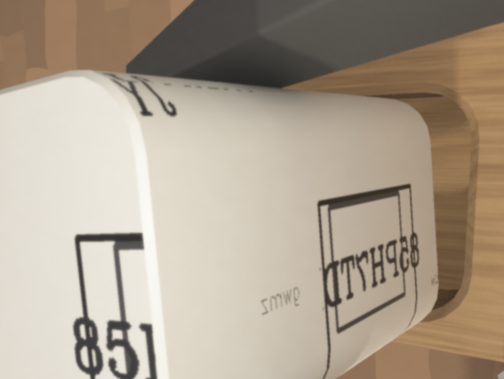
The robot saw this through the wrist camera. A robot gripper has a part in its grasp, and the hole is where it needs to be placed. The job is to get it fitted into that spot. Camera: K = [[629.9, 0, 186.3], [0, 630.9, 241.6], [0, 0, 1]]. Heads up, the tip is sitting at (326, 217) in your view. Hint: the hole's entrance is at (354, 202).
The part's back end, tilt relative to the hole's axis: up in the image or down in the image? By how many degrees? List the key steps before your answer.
Tip at (326, 217)
50 mm back along its center line: (184, 250)
If it were straight, that would be at (189, 253)
The difference has a component of 4.0 px up in the image
At about 6.24 px/mm, that's 4.0 / 6.24 = 0.6 mm
Its back end leans asin(0.6 / 50) = 1° that way, so its tip points down in the image
Answer: up, 1°
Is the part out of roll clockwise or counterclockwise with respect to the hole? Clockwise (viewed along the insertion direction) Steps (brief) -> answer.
Across its tip, its midline runs from (318, 112) to (333, 318)
Matched to the hole, that would run from (328, 111) to (324, 317)
So it's rolled about 6° counterclockwise
Answer: counterclockwise
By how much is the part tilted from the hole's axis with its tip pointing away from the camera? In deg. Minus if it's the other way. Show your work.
If it were straight, the part would be seen about 26° from end-on
It's seen about 27° from end-on
Its back end leans 27 - 26 = 1° away from the camera, so its tip points towards the camera
Answer: -1
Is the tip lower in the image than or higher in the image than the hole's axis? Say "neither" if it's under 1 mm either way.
lower
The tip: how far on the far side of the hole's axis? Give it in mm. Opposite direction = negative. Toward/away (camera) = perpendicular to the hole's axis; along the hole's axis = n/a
+2.5
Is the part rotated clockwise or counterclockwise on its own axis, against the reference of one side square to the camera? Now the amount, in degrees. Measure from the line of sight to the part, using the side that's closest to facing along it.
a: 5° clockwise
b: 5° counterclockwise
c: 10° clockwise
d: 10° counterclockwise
c
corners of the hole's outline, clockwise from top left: (264, 100), (471, 89), (459, 320), (264, 290)
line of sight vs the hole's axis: 24°
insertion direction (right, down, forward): [0.61, -0.15, 0.78]
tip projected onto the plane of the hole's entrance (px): (346, 212)
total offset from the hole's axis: 3.0 mm
